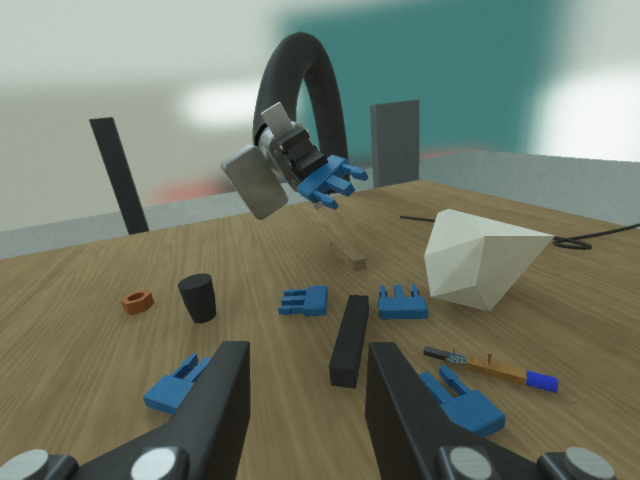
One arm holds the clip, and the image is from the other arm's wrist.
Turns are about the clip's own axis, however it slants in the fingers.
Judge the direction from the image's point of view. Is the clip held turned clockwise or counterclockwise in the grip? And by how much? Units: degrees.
counterclockwise, 8°
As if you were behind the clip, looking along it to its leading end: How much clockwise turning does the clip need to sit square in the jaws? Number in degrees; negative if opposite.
-8
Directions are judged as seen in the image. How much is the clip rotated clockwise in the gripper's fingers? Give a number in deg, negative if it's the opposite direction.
-8
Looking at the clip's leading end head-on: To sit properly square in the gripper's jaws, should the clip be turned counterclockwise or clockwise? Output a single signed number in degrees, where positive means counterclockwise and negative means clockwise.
-8
